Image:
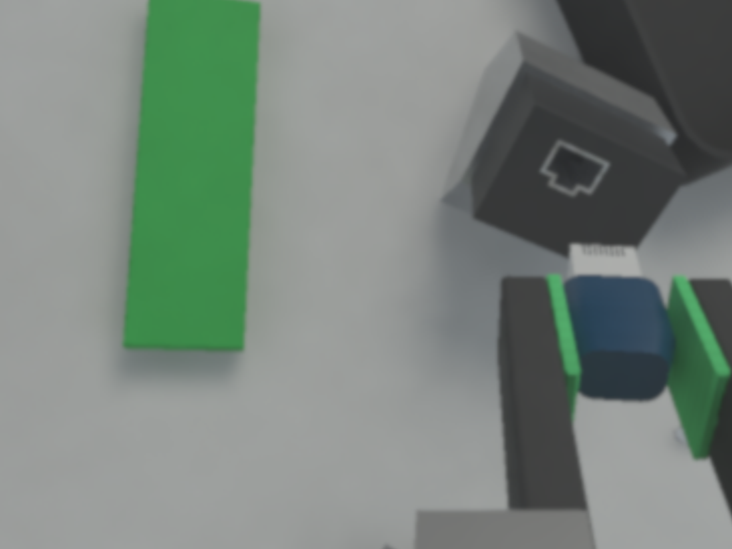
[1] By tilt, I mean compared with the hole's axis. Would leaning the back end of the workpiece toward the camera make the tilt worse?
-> Yes
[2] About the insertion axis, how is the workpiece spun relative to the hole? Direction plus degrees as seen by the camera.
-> CCW 24°
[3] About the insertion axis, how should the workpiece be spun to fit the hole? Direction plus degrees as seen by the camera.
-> CW 24°
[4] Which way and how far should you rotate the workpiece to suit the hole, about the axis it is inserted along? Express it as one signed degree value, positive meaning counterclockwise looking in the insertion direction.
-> -24°
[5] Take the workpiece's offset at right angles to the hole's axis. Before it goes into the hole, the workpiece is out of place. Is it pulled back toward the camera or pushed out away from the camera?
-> Pulled back
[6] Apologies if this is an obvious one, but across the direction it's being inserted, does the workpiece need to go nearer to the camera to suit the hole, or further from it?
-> further
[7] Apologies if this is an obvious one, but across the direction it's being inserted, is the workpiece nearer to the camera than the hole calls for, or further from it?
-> nearer
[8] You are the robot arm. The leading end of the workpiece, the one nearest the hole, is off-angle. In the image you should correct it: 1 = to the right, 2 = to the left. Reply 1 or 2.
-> 2
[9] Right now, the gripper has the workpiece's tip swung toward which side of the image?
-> Right
